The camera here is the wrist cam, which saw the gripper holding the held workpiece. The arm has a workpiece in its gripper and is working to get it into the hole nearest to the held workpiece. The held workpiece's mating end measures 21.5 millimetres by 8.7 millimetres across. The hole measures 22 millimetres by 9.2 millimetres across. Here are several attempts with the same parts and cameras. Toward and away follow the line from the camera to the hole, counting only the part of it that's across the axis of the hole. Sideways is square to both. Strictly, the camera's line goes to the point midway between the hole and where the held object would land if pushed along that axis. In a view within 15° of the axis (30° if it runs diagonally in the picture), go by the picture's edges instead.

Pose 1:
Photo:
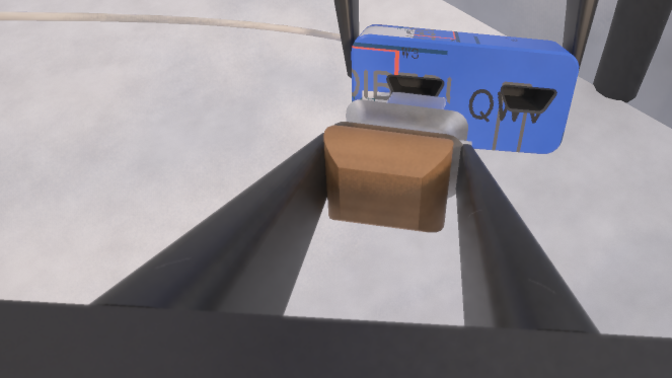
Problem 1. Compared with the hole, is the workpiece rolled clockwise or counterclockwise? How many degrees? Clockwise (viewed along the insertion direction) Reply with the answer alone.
0 deg
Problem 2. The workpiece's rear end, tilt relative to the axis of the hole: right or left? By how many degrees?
Left, 6 deg

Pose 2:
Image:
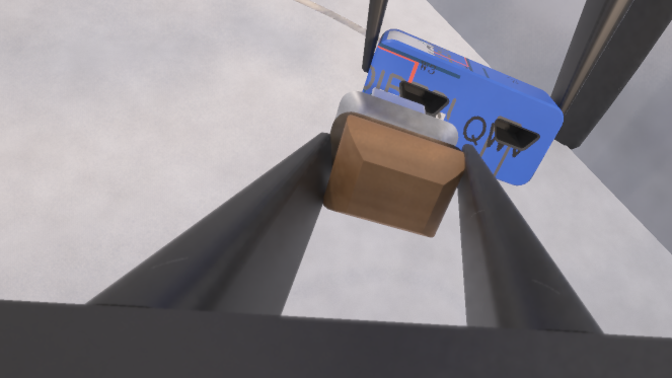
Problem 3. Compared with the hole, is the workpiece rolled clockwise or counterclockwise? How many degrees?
Counterclockwise, 1 deg
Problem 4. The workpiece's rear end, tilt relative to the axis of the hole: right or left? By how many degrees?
Right, 2 deg

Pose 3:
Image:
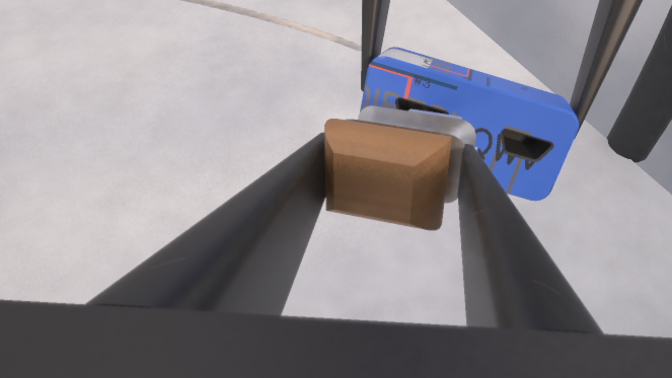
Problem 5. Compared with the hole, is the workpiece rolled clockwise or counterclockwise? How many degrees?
Counterclockwise, 10 deg
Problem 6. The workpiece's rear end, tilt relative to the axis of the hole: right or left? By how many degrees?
Left, 8 deg
